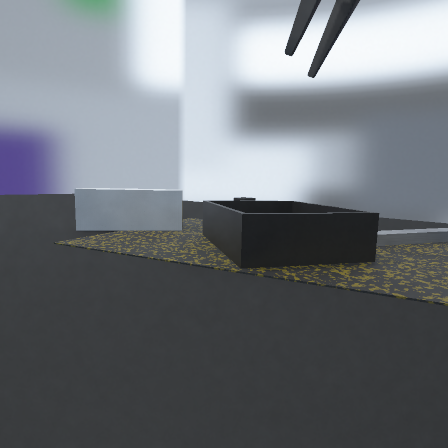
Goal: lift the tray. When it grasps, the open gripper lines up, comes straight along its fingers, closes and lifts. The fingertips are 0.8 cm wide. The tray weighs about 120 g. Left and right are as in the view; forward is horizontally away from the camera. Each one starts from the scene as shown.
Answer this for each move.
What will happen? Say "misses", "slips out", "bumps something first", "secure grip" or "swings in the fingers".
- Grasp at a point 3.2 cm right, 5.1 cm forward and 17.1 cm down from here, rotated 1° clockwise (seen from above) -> bumps something first
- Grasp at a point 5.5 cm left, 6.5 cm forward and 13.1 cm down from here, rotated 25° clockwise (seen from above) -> misses
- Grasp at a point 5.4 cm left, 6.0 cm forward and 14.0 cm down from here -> misses
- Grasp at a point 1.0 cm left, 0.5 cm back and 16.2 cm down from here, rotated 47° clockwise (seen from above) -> bumps something first
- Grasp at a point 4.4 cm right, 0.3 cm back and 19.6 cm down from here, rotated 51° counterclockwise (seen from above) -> bumps something first
